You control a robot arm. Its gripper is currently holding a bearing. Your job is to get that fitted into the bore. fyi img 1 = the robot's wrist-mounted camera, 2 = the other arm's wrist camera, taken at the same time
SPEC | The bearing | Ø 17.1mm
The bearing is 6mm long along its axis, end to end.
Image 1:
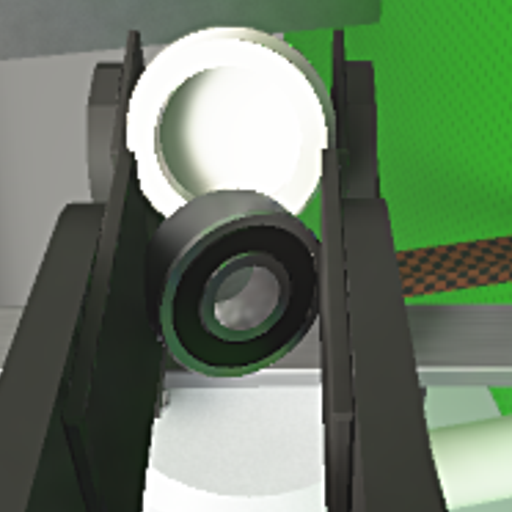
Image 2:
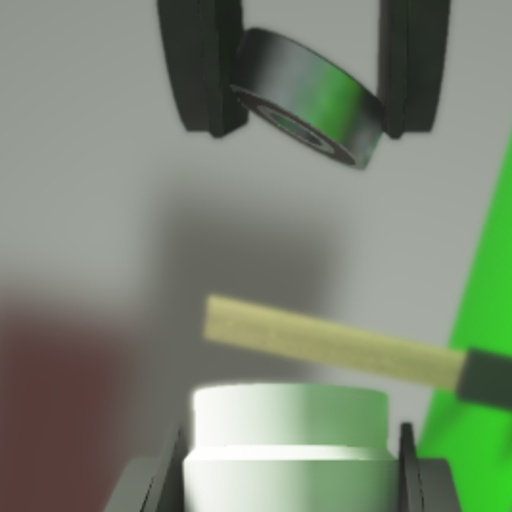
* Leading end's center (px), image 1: [222, 271]
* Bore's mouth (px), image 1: [227, 141]
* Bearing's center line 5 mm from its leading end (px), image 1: [244, 295]
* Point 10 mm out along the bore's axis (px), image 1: [221, 150]
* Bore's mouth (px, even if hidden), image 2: [292, 396]
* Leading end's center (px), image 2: [296, 129]
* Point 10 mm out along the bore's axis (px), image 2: [292, 314]
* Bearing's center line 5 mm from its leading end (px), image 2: [316, 82]
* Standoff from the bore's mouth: 27.6 mm
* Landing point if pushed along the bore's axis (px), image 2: [297, 386]
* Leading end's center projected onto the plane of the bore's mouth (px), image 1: [238, 219]

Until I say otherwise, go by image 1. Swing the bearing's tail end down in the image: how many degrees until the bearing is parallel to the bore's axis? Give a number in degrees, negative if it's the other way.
-14

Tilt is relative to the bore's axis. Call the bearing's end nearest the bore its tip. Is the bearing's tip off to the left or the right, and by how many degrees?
The left, 27°

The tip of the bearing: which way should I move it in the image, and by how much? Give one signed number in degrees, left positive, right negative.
-27°

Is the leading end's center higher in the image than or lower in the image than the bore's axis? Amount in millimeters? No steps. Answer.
Lower, 9.5 mm

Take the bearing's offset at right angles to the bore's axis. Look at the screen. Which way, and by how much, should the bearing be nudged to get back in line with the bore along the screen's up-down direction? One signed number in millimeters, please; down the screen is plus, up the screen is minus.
-9.5 mm

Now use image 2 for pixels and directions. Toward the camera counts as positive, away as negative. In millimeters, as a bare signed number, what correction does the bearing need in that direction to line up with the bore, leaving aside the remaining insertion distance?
-9.6

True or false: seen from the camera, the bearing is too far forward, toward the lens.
True
